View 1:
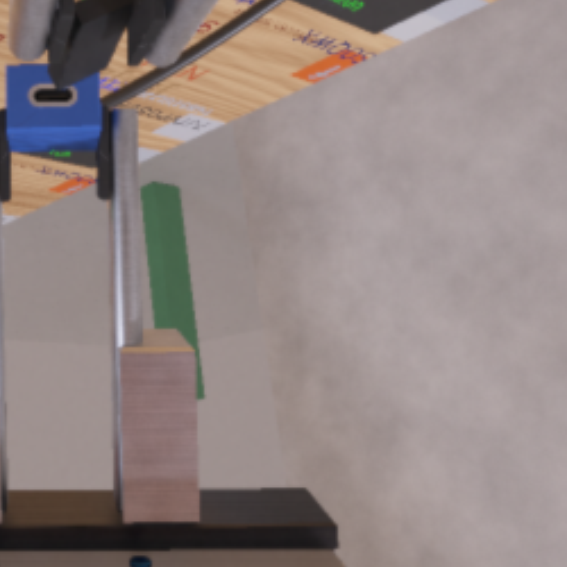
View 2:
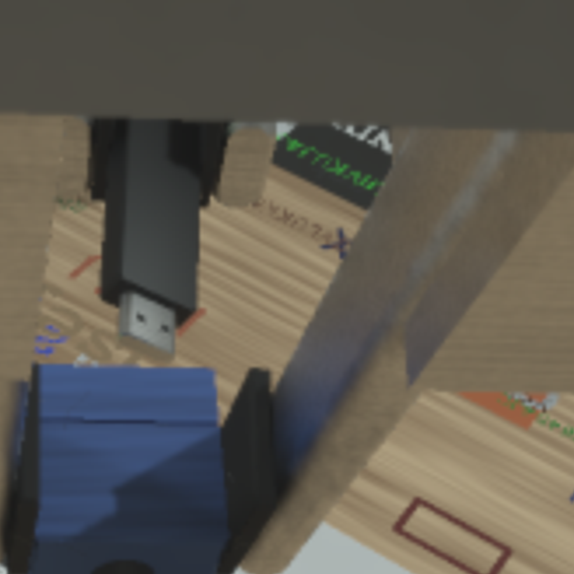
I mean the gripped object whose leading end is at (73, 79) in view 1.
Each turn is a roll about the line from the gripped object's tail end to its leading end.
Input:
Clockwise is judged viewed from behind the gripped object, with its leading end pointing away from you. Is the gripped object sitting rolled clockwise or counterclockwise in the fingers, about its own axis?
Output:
counterclockwise

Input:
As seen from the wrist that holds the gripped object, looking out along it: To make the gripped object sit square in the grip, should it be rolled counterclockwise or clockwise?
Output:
clockwise

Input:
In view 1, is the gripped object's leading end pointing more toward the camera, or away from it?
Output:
away

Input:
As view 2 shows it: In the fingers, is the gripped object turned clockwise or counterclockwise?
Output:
clockwise

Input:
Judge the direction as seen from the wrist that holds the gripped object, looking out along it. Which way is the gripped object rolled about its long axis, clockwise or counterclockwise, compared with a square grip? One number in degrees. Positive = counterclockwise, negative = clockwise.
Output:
27.8
